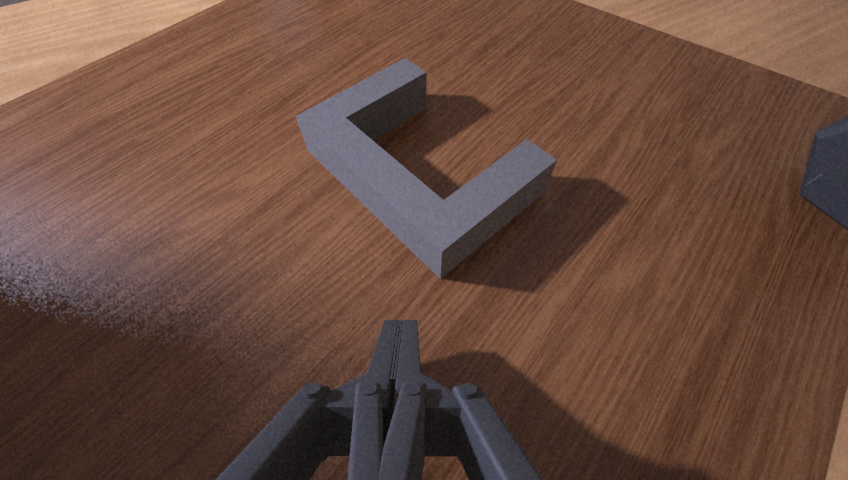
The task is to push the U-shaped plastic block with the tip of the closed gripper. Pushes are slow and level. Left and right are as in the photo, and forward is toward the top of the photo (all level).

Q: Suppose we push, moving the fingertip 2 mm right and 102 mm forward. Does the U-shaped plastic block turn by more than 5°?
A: Yes
